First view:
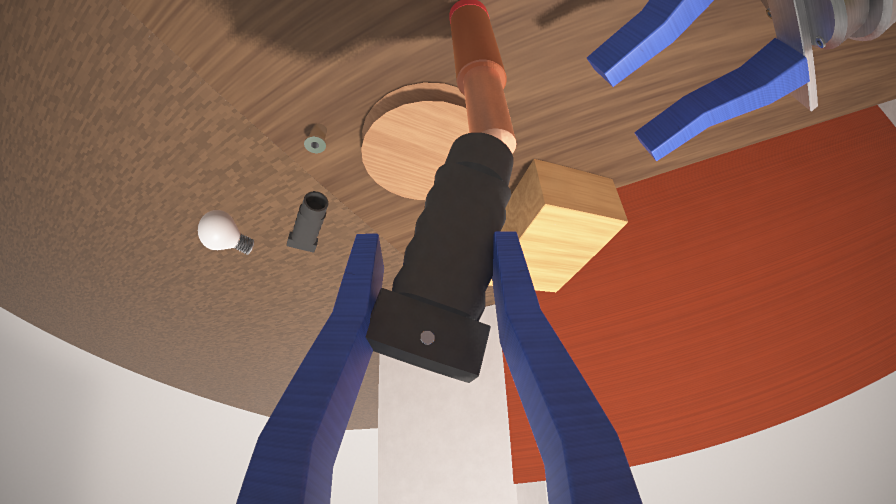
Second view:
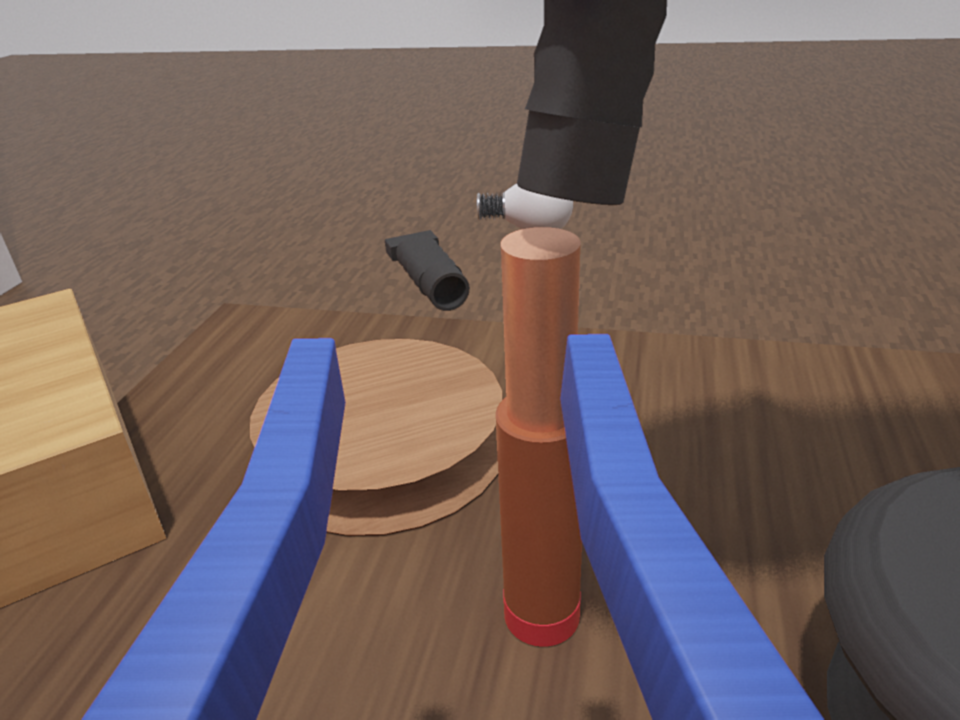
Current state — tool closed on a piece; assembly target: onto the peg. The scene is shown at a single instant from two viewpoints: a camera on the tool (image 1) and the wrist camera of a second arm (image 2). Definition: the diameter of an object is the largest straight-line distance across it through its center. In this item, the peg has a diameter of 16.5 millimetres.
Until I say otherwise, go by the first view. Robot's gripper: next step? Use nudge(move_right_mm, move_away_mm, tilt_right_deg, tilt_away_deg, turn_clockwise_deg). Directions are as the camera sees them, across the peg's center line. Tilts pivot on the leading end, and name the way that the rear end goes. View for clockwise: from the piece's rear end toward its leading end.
nudge(4.7, 4.3, 17, 4, 0)
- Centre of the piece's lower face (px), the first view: (481, 157)
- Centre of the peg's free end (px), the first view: (493, 146)
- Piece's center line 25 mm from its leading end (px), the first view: (464, 211)
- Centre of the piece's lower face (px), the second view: (569, 194)
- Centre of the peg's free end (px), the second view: (540, 242)
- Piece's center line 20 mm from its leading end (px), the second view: (589, 89)
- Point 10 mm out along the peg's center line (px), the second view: (540, 196)
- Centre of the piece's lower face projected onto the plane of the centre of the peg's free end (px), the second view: (568, 237)
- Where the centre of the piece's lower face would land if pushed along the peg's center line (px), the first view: (479, 139)
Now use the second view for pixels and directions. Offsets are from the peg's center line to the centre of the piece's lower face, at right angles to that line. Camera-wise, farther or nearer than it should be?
Farther
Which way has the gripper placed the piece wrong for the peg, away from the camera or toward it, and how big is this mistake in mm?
Away from the camera, 2.5 mm.
